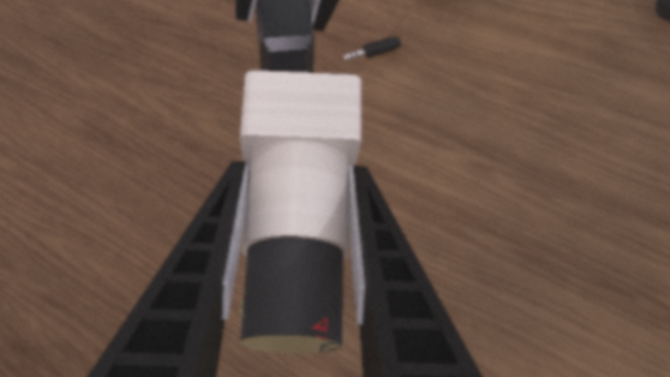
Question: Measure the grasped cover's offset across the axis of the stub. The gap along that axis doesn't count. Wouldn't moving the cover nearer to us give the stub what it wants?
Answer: Yes
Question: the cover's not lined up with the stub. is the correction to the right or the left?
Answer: to the left
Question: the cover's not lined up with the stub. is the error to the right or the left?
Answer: to the right
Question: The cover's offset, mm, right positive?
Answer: 2.1 mm
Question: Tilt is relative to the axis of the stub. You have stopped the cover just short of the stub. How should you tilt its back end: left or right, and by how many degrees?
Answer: Right, 9°
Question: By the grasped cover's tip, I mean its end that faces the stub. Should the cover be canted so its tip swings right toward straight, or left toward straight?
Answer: Left
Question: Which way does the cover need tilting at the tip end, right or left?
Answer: Left
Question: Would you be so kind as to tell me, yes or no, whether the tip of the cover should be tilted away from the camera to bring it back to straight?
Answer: Yes
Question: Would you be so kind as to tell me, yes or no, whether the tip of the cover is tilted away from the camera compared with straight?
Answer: No
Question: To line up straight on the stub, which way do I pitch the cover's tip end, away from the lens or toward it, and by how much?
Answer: Away from the lens, 15°
